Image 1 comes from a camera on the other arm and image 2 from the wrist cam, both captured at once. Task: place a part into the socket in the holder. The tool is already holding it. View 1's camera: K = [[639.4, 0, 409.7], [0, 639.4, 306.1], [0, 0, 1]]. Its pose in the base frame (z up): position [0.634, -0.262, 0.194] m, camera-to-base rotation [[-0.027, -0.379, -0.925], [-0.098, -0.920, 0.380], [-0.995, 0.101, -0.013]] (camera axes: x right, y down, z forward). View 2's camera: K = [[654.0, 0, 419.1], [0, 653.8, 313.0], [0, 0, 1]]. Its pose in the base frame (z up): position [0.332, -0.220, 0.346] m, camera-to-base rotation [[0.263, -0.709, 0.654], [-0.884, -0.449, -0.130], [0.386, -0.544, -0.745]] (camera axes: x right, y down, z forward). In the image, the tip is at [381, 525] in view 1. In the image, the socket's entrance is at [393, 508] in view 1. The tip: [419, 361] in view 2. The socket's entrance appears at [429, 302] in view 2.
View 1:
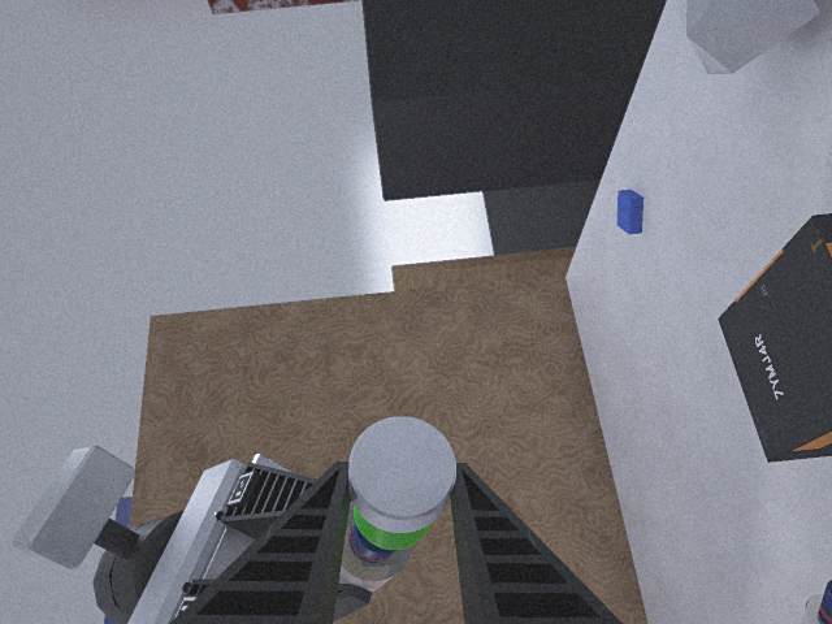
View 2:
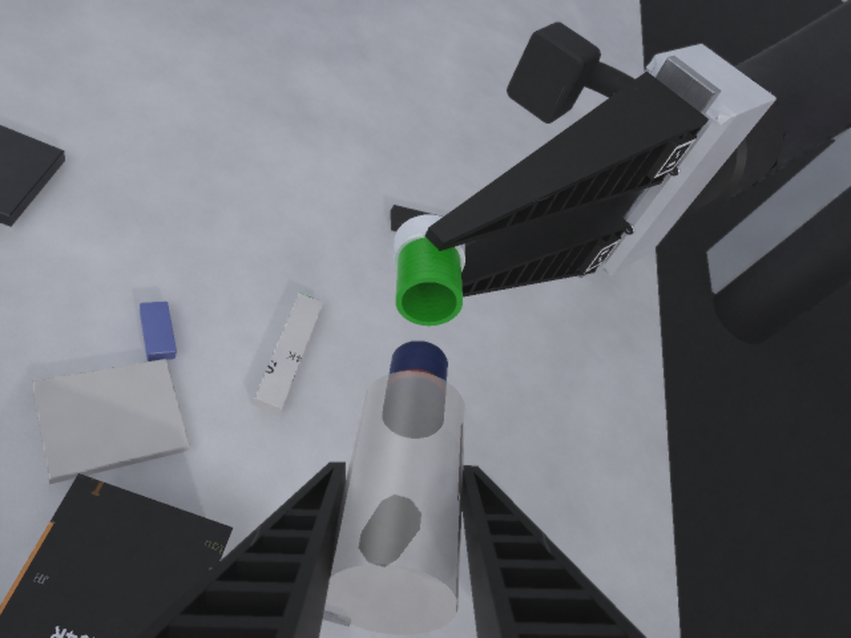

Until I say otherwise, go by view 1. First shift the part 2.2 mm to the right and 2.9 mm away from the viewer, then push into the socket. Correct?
Not yet. That move goes the wrong way. Tilt the part's rear end 6° to the right and 5° toward the viewer, pivoting on its tip. Move the part 2.2 mm to the right and 2.9 mm toward the viewer. Then push it straight in.
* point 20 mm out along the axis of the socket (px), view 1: [388, 531]
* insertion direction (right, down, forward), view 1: [0.09, -0.58, -0.81]
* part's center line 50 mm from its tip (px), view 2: [400, 518]
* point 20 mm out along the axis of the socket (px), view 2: [429, 351]
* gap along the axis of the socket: 25.7 mm
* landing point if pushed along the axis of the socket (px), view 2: [420, 296]
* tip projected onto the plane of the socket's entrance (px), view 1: [387, 495]
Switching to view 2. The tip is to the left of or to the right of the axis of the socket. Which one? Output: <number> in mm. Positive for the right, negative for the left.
-2.6
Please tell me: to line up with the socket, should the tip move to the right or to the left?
right
